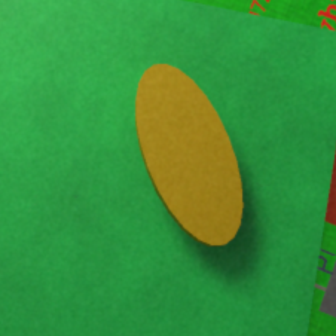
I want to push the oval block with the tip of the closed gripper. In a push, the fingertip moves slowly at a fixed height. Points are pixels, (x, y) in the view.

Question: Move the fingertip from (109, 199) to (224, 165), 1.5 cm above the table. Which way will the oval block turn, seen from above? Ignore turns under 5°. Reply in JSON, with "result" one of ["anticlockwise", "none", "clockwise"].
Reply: {"result": "anticlockwise"}

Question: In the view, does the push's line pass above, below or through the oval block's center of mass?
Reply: Below it

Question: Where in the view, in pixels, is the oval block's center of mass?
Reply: (187, 154)

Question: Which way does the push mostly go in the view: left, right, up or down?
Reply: right
